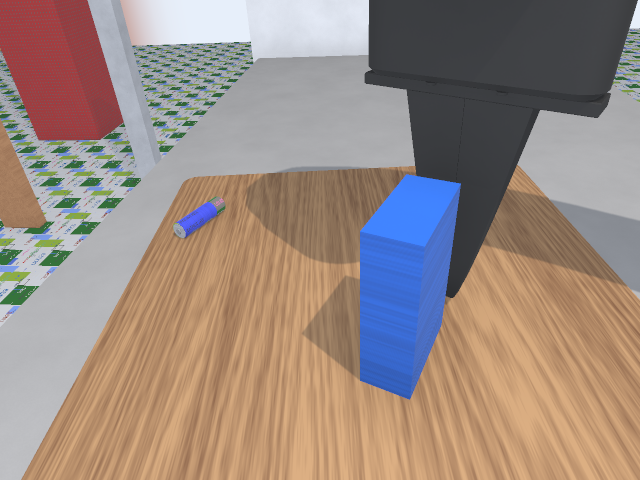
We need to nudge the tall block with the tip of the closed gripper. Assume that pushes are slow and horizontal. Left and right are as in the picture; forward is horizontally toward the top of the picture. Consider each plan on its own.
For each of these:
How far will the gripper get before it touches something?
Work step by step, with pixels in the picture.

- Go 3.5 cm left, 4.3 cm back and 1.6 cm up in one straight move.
Path of the gripper's tip: [445, 292] to [400, 324]
Height above the table: 0.7 cm to 2.3 cm
After 1.6 cm, a finger hits the tall block at [460, 184].
Answer: About 1.6 cm

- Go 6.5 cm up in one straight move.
Path of the gripper's tip: [445, 292] to [457, 202]
Height above the table: 0.7 cm to 7.2 cm
Nothing is in the way.
Answer: All the way

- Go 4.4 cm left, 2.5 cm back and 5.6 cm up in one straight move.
Path of the gripper's tip: [445, 292] to [382, 244]
Height above the table: 0.7 cm to 6.4 cm
After 2.5 cm, a finger hits the tall block at [460, 183].
Answer: About 2.5 cm
